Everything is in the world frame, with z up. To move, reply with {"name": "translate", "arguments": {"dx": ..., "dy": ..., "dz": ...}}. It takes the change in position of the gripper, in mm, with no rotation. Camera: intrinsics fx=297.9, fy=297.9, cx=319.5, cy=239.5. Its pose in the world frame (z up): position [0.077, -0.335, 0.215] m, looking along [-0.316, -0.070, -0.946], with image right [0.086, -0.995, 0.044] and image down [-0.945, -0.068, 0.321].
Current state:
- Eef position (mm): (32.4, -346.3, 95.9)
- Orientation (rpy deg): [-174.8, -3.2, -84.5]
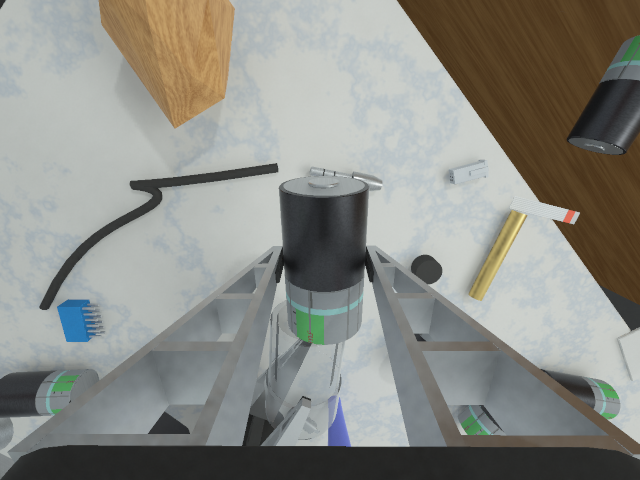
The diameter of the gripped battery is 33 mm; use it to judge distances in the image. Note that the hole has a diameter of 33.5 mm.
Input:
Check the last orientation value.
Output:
[-174.8, -3.2, -84.5]
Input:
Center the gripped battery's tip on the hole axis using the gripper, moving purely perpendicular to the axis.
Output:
{"name": "translate", "arguments": {"dx": 1.6, "dy": 5.8, "dz": -16.7}}
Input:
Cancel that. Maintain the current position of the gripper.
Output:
{"name": "translate", "arguments": {"dx": 0.0, "dy": 0.0, "dz": 0.0}}
